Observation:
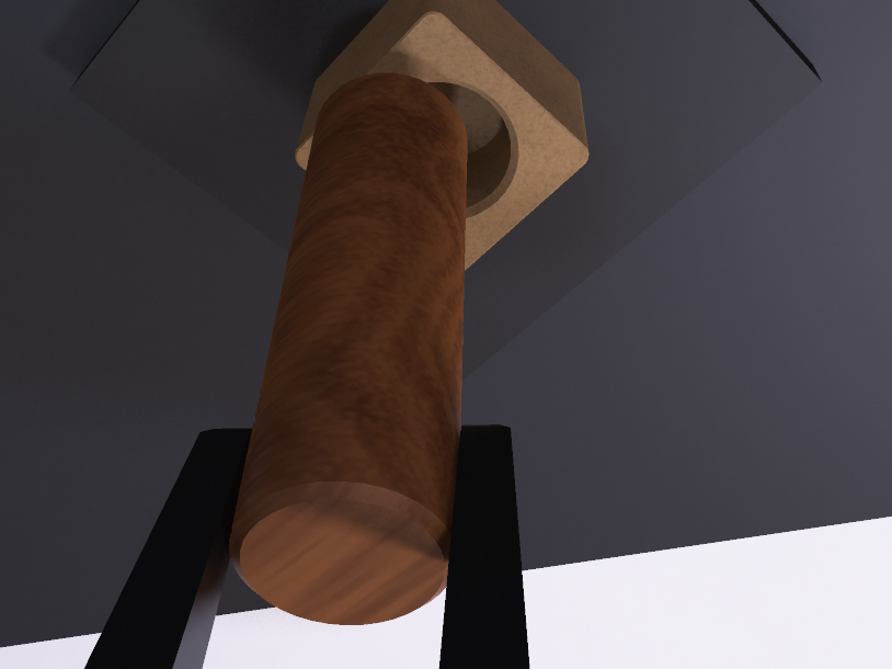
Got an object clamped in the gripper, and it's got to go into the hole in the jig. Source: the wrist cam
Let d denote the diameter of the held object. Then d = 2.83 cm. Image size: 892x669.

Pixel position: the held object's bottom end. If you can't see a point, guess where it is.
(391, 138)
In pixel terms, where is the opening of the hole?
(439, 153)
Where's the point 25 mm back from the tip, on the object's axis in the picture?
(383, 215)
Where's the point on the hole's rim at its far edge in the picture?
(431, 214)
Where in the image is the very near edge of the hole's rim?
(447, 86)
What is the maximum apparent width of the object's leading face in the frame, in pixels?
136 px
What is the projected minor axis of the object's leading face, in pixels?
117 px
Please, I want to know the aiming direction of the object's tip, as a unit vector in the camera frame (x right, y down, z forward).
[-0.02, -0.69, 0.72]
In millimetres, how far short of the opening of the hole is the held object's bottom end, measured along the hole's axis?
11.8 mm
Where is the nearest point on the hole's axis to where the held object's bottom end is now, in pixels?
(437, 182)
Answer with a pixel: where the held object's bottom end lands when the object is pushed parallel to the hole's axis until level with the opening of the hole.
(396, 109)
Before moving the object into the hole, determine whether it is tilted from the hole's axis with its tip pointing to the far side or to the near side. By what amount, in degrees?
near side, 4°
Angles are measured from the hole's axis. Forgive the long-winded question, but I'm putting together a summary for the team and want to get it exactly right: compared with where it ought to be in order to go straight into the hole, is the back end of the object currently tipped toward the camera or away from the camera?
Away
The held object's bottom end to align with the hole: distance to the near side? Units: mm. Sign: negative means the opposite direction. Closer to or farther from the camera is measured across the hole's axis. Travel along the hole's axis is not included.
-8.0
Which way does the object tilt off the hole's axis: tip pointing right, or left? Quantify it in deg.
left, 1°
